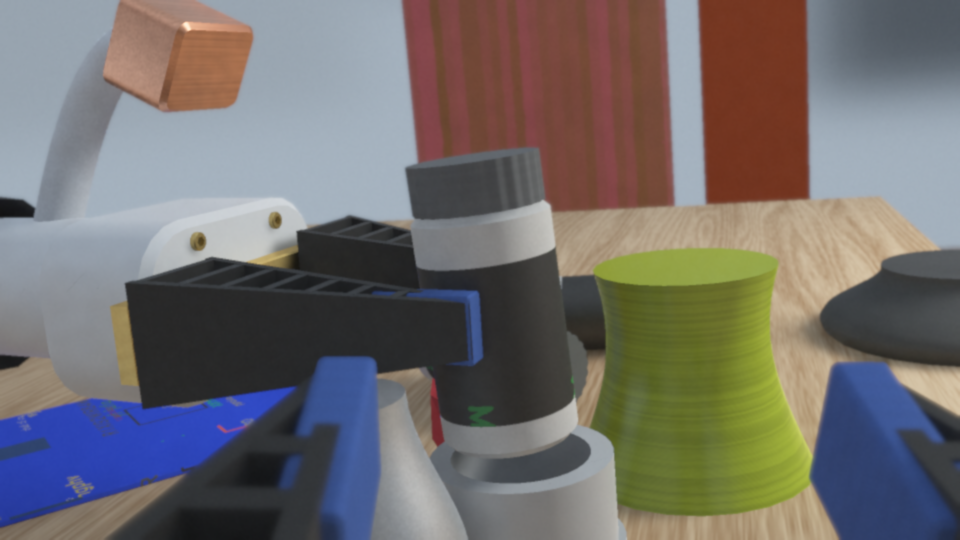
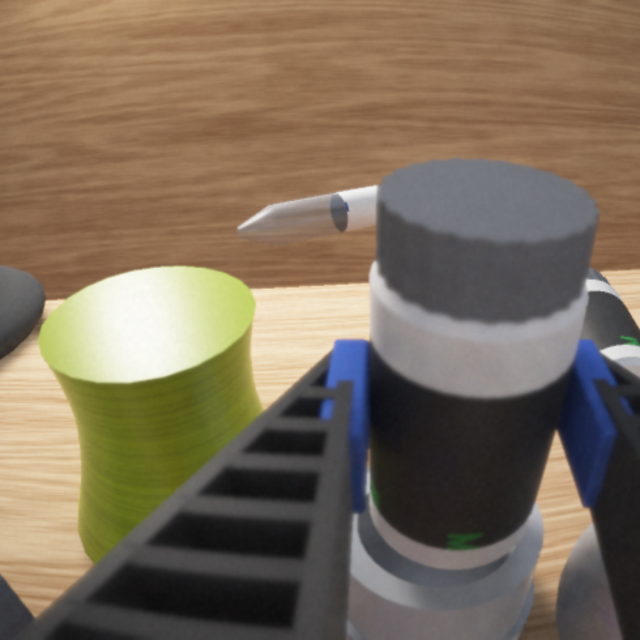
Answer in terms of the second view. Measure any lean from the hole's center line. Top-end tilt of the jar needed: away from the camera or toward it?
The top end needs tilting 3.1° away from the camera.
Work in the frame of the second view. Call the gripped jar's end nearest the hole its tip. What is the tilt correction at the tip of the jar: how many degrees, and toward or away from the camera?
3.1° toward the camera
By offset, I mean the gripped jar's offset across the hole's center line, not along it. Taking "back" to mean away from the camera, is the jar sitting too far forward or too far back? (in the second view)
too far forward
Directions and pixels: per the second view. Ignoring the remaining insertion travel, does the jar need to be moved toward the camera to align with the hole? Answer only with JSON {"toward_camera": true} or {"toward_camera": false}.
{"toward_camera": false}
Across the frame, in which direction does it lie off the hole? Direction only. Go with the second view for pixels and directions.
right
